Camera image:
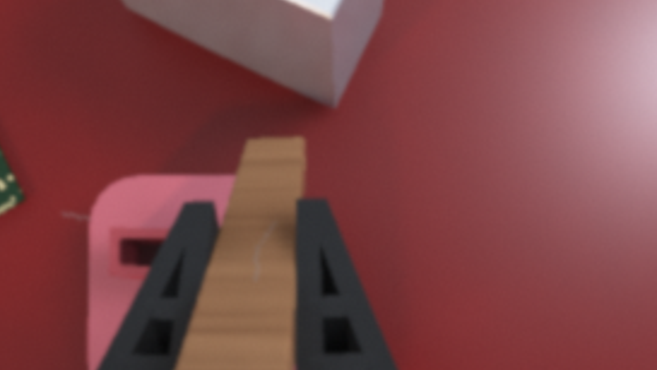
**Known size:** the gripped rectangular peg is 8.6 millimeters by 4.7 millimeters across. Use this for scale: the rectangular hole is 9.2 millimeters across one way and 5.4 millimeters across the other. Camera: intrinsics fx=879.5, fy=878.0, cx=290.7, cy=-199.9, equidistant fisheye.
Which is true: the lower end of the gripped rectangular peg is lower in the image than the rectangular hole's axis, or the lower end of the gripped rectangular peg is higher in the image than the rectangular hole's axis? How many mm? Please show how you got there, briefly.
Tip at (276, 152), rectangular hole at (143, 252)
Gap along the axis ≈ 31.0 mm
Pushed straight in, it lands at (287, 179)
Its miss has a component of 76.2 px toward the top of the picture
Scale that way ≈ 5.27 px/mm
Offset = 76.2 / 5.27 = 14.5 mm
So: 14.5 mm higher

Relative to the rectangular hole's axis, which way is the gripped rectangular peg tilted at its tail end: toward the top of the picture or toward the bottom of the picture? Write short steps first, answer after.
Tip at (276, 152)
50 mm back along its center line: (251, 292)
If it were straight, that would be at (240, 70)
The difference has a component of 216.9 px toward the bottom of the picture
At about 10.08 px/mm, that's 216.9 / 10.08 = 21.5 mm
Its tail end leans asin(21.5 / 50) = 25° that way, so its tip points toward the top of the picture
So: down

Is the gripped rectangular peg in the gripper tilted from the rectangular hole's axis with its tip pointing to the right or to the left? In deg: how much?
1° left

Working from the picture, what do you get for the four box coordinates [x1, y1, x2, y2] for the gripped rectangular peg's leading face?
[246, 137, 305, 168]

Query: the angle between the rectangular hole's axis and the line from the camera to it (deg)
12

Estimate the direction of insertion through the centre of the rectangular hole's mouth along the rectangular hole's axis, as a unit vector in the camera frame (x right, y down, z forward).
[0.05, 0.53, 0.84]

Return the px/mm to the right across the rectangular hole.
5.4

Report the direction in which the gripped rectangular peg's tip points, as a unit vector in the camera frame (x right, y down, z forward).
[0.03, 0.12, 0.99]
